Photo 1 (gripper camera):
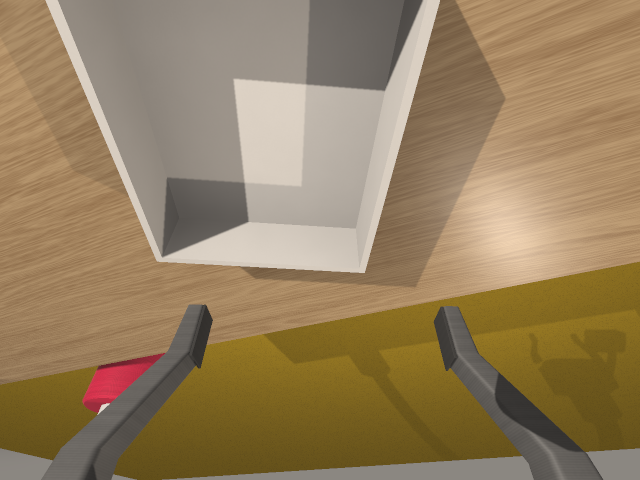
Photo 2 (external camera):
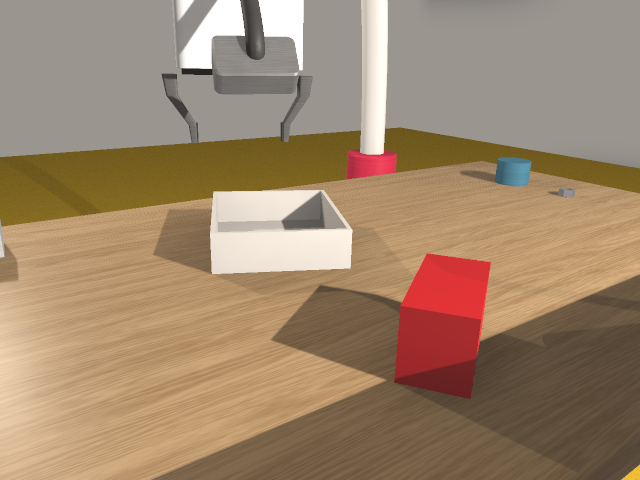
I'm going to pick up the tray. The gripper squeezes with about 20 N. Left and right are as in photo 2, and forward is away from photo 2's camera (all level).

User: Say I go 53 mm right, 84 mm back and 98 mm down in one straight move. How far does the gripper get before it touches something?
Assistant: About 123 mm
